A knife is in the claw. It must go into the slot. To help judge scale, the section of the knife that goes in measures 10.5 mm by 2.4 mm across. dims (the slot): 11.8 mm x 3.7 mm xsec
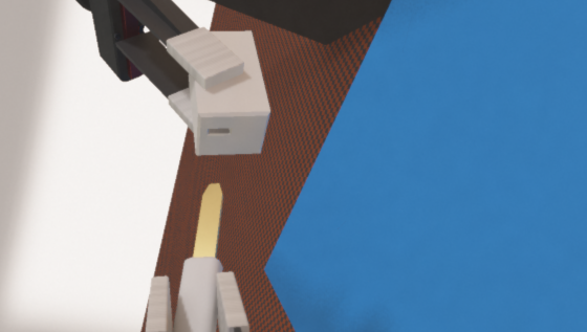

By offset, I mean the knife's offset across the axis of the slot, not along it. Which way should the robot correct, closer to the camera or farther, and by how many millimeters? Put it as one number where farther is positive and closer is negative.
-12.9 mm
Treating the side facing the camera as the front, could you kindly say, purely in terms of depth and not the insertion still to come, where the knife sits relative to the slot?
Behind it
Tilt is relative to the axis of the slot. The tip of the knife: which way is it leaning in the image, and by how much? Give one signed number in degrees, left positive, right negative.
-11°
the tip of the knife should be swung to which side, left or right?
left
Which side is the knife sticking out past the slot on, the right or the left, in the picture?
left
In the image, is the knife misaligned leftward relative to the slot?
Yes
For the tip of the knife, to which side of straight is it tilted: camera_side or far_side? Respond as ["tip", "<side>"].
["tip", "far_side"]
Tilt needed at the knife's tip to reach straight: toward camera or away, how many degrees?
Toward, 5°
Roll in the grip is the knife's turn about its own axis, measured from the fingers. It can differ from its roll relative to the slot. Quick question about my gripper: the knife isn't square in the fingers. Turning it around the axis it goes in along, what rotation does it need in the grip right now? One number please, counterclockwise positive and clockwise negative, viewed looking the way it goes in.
-15°
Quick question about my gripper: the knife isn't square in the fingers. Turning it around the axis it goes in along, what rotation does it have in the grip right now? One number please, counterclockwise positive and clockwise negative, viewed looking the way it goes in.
15°
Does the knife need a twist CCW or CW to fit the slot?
It needs an 18° twist CW.
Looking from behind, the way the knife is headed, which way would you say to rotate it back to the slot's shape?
Clockwise.
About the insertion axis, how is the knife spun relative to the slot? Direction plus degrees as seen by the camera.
CCW 18°
